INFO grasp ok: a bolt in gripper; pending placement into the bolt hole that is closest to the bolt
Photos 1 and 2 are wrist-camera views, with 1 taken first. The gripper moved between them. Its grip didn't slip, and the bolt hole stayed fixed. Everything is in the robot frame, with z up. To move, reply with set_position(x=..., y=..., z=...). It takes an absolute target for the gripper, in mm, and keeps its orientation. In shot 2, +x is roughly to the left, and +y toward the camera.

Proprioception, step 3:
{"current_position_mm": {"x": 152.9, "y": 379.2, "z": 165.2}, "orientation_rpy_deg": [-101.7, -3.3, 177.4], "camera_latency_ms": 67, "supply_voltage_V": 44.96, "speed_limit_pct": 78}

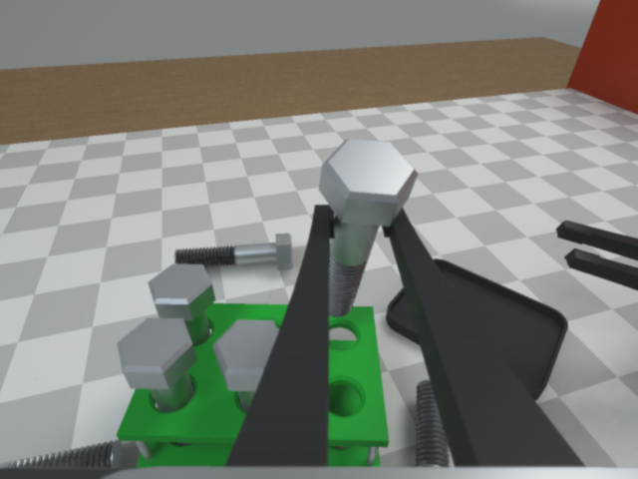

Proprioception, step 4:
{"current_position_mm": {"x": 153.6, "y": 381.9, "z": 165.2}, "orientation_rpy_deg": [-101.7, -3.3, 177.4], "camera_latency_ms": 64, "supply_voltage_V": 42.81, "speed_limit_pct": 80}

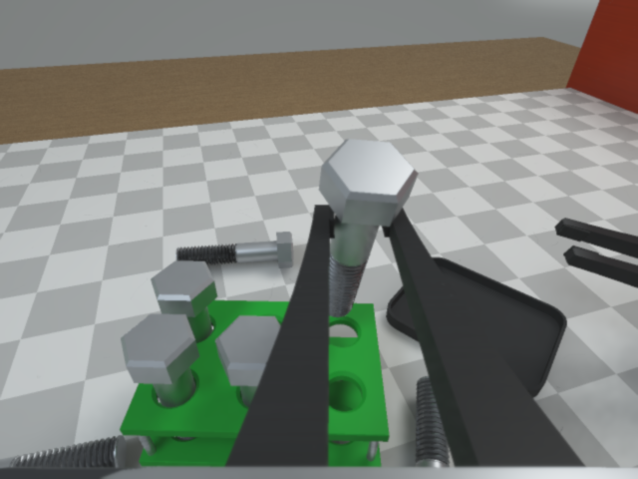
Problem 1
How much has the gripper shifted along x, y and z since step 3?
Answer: {"x": 0.7, "y": 2.7, "z": 0.0}
